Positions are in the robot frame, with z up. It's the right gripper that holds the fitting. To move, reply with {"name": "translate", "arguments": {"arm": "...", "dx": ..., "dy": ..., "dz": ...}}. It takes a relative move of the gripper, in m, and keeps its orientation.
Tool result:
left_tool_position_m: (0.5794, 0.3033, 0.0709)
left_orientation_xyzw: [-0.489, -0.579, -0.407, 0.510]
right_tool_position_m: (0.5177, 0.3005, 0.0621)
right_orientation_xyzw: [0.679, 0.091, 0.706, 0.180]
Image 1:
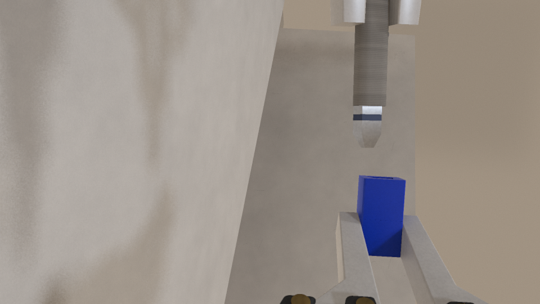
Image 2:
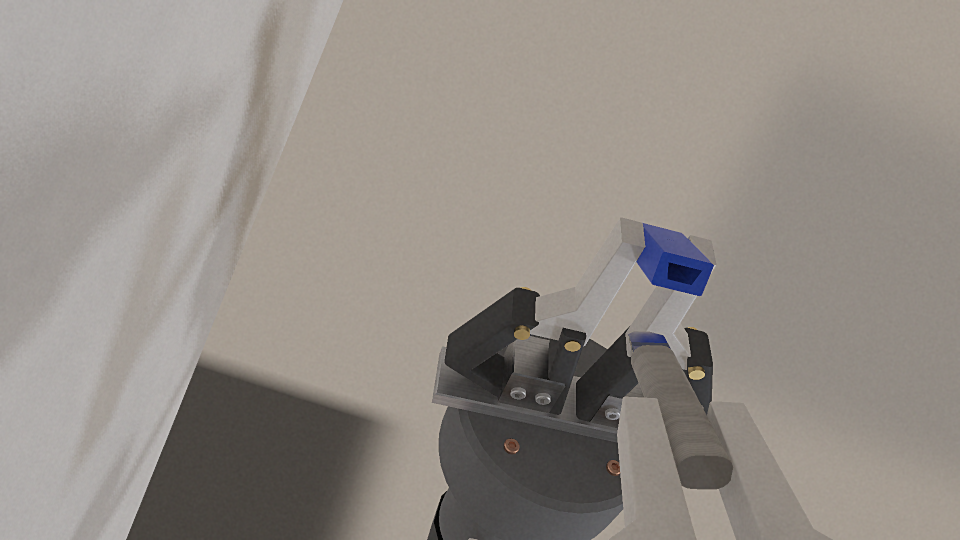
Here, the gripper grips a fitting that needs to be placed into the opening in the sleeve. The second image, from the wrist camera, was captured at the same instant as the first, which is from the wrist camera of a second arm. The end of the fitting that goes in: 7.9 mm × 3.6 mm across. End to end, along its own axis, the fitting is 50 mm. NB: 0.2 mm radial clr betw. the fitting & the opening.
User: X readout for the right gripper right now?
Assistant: 0.5177
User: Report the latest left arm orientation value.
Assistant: [-0.489, -0.579, -0.407, 0.510]
